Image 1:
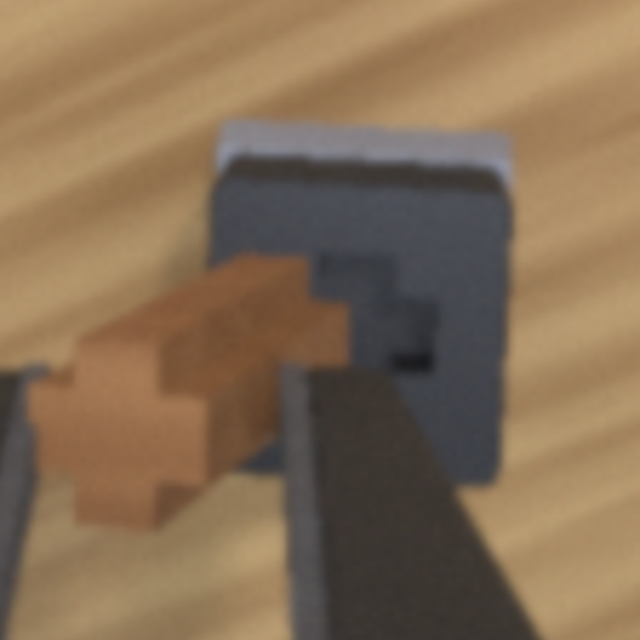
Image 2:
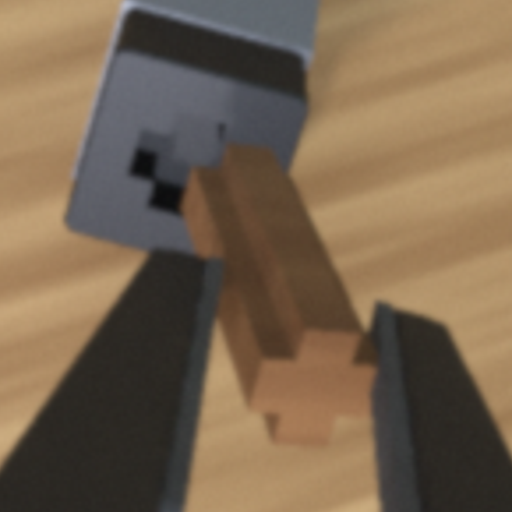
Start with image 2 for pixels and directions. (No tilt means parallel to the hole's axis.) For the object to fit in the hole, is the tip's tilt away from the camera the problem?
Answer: No
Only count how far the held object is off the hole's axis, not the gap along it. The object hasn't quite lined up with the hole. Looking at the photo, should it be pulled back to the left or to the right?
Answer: It should be pulled back to the left.
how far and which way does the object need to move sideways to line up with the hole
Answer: 5.9 mm left
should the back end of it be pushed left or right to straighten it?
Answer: left
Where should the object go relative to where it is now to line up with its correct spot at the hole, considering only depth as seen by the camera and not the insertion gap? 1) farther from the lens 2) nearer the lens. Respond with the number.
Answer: 2
